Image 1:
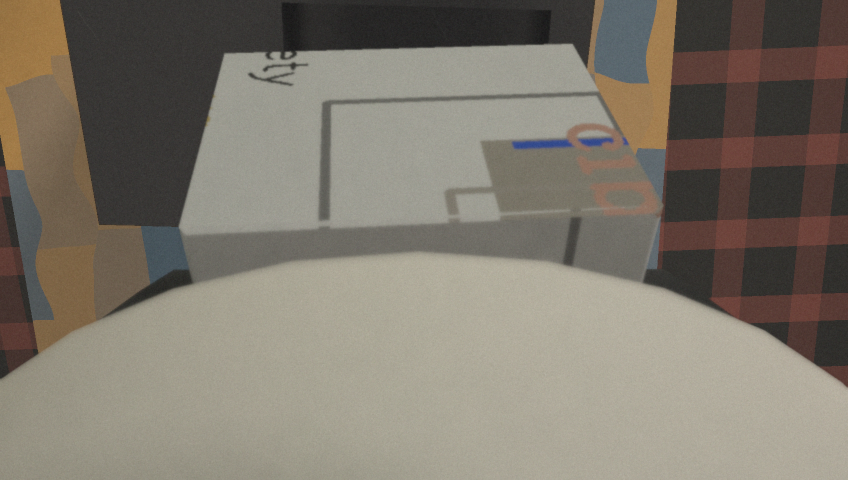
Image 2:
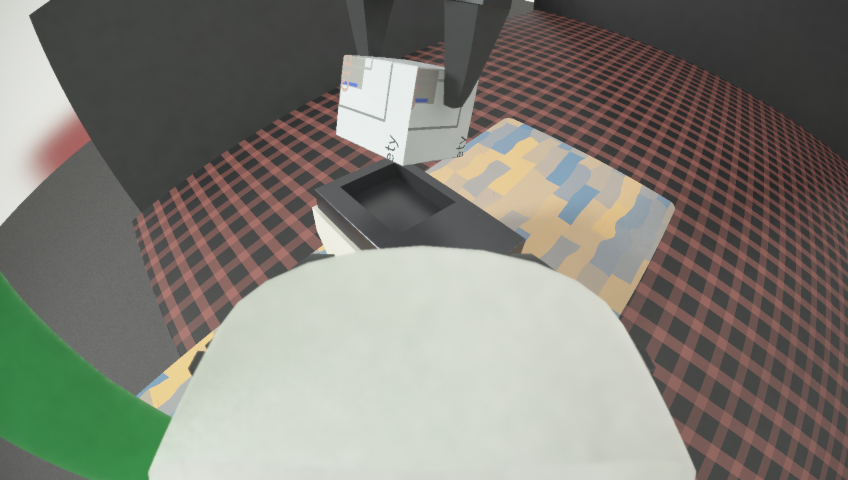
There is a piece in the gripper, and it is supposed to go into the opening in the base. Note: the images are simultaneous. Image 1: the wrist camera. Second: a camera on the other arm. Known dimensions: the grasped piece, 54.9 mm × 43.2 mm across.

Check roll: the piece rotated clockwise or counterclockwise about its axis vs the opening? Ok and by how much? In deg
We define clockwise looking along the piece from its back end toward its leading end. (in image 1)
1 degree counterclockwise
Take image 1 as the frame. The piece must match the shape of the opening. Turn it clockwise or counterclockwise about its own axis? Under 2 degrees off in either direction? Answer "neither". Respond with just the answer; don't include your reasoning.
neither
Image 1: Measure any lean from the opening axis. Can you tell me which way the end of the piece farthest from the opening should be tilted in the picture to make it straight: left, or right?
Left
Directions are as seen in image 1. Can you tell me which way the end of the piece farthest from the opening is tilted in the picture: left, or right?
Right
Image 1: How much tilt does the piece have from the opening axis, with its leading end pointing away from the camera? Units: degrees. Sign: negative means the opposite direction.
-14
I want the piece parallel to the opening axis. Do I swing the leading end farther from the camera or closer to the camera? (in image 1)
farther
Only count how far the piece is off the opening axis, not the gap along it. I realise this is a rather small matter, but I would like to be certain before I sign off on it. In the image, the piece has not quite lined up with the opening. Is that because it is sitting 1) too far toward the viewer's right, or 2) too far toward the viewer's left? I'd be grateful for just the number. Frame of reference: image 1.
2
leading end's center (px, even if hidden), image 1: (402, 161)
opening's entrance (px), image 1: (414, 111)
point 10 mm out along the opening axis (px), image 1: (413, 123)
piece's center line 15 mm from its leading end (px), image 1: (408, 212)
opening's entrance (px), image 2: (396, 193)
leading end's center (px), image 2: (398, 145)
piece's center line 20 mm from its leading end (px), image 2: (403, 108)
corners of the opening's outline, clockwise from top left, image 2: (339, 186), (395, 161), (455, 202), (397, 235)
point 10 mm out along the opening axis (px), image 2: (396, 180)
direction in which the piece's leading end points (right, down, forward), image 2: [-0.16, 0.85, 0.50]
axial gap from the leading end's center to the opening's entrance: 0.0337 m
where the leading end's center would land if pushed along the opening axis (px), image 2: (397, 195)
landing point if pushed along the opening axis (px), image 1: (407, 110)
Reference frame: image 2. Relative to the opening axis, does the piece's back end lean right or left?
right
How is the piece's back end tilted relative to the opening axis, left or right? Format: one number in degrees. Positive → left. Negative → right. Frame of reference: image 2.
-7
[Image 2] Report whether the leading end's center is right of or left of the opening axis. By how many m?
0.0009 m right
